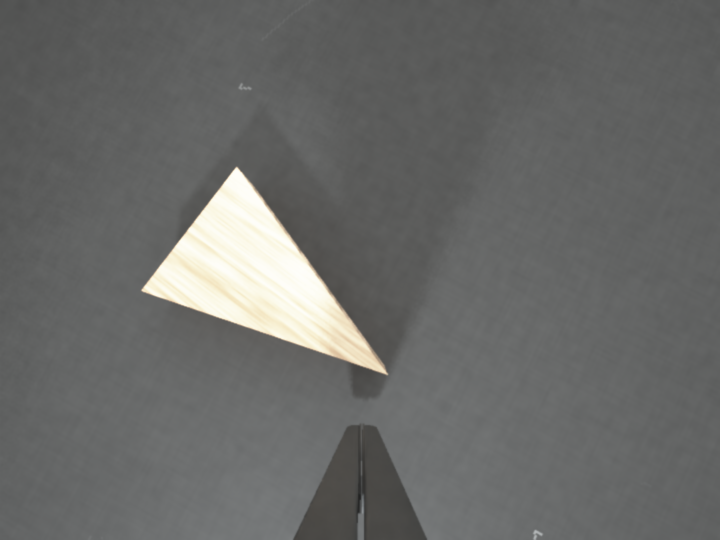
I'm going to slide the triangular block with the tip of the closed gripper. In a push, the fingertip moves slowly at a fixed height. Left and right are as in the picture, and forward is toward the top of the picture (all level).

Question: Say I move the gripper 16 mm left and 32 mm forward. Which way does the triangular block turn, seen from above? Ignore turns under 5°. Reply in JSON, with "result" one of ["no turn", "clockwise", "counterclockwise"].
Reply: {"result": "counterclockwise"}
